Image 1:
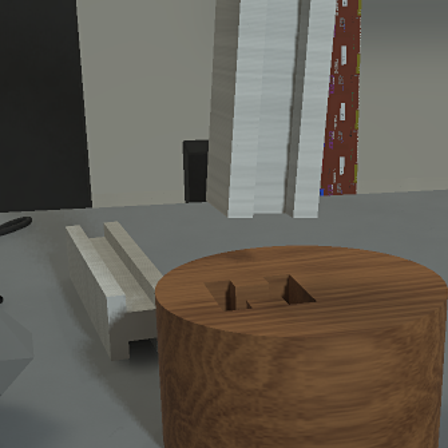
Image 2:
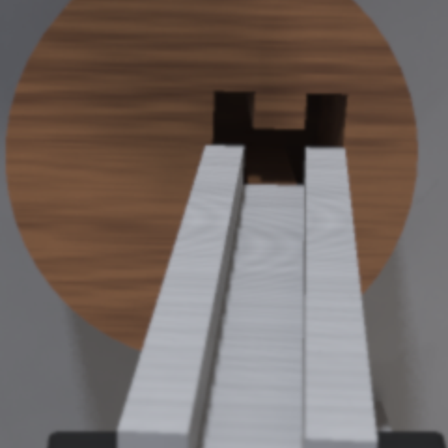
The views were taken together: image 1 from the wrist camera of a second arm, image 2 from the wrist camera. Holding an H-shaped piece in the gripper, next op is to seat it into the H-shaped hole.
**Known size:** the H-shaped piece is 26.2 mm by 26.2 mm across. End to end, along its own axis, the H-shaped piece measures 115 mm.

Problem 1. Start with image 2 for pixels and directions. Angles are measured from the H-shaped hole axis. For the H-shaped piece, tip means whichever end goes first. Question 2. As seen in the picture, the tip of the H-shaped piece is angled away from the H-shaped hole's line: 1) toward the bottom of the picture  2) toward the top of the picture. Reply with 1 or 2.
2
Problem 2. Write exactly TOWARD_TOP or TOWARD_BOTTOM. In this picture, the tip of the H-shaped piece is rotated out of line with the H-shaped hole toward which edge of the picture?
TOWARD_TOP
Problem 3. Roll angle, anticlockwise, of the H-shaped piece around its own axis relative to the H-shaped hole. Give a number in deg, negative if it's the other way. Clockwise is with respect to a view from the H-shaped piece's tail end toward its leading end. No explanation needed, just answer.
1
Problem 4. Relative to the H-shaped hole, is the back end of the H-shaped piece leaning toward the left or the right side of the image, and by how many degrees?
Toward the left side, 5 degrees
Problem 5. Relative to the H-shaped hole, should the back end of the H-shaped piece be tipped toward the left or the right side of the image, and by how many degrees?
Toward the right side, 5 degrees
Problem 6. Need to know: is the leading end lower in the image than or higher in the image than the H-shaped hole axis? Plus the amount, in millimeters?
5.0 mm lower
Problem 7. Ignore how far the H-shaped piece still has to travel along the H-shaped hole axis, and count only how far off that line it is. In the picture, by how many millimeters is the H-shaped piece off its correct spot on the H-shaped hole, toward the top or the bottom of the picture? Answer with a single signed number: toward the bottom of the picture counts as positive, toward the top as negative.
+5.0 mm
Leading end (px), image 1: (259,209)
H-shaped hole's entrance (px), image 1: (258,291)
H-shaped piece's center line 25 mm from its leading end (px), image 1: (265,122)
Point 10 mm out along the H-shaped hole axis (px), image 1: (257,259)
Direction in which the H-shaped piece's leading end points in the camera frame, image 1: [-0.05, 0.95, 0.30]
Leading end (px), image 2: (272,215)
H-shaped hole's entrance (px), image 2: (276,160)
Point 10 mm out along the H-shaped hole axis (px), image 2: (280,172)
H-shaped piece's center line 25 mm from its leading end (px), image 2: (268,258)
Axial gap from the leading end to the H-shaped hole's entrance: 23.7 mm
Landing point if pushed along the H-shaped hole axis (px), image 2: (264,184)
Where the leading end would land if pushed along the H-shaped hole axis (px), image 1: (260,285)
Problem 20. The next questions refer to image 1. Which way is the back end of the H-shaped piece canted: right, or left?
It's canted right.
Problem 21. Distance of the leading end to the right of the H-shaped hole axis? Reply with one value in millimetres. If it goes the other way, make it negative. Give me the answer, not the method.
0.8
